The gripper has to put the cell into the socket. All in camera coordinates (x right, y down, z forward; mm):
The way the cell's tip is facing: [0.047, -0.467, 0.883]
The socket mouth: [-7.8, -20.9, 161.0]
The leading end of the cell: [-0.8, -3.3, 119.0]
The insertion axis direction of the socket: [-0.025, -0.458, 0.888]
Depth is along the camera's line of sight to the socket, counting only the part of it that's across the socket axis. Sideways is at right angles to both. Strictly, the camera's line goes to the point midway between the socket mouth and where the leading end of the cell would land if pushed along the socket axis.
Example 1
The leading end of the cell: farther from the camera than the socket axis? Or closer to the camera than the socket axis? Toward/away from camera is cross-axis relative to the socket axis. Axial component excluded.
closer
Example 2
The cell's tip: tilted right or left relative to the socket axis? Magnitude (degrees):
right, 4 degrees
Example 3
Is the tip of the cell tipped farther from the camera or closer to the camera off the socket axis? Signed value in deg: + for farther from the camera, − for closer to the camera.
-1
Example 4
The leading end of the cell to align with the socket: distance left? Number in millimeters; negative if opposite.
5.8
